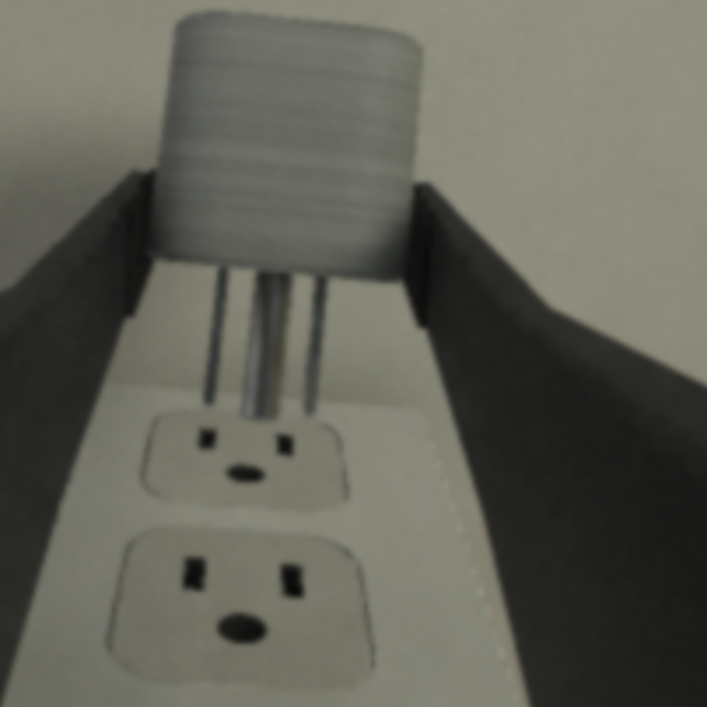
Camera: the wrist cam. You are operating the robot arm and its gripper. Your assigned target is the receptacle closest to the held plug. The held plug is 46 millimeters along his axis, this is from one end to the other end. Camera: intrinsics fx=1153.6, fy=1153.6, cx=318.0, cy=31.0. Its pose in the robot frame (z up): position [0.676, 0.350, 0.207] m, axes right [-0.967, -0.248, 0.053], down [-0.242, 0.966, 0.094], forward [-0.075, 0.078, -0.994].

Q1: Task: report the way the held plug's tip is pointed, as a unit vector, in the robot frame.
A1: [-0.13, 0.95, 0.29]
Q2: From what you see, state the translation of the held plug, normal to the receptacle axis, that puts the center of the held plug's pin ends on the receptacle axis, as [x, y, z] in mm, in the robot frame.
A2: [-0.5, -0.1, -0.6]
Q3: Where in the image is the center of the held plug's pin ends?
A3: [259, 413]
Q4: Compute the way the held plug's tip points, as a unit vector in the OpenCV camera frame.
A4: [-0.10, 0.97, -0.21]
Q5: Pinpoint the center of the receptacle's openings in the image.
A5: [242, 599]
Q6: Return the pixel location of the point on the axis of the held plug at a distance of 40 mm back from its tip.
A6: [292, 92]
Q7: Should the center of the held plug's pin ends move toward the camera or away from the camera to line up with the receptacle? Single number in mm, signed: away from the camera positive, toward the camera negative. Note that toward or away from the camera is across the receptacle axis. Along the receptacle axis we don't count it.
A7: 0.6
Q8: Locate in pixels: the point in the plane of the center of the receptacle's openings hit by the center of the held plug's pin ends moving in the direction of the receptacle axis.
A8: [238, 602]
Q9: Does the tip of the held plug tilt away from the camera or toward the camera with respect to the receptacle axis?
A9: toward
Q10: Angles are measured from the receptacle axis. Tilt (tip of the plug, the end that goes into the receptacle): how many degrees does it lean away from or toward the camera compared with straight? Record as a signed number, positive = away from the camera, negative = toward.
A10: -17°
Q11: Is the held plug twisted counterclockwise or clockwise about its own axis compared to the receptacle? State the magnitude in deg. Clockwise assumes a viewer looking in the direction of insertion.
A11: clockwise, 1 degree
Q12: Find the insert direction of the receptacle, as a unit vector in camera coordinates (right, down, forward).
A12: [-0.11, 0.99, 0.09]
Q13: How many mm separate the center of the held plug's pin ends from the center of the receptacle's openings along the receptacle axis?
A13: 24.5 mm
